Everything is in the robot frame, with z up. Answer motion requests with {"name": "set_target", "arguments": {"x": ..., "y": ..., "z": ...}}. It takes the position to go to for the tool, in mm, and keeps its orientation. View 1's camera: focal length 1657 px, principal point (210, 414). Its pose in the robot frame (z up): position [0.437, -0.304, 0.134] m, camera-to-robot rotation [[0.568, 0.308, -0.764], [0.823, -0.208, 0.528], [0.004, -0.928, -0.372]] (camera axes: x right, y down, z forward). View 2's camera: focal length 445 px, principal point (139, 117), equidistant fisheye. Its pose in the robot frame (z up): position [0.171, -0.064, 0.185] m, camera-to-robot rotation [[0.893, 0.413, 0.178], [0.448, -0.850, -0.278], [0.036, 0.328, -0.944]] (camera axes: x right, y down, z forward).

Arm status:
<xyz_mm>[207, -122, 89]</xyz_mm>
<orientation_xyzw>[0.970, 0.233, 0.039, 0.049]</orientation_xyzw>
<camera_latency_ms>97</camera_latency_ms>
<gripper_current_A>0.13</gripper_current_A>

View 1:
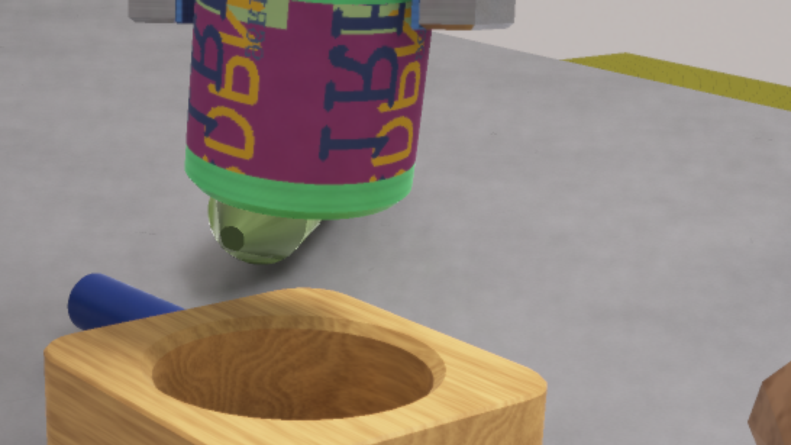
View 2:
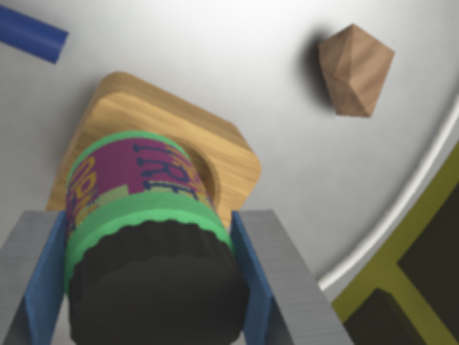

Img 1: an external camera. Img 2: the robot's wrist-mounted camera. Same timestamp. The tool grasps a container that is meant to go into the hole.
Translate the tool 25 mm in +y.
{"name": "set_target", "arguments": {"x": 207, "y": -97, "z": 89}}

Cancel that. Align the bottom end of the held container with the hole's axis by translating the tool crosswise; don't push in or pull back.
{"name": "set_target", "arguments": {"x": 224, "y": -135, "z": 89}}
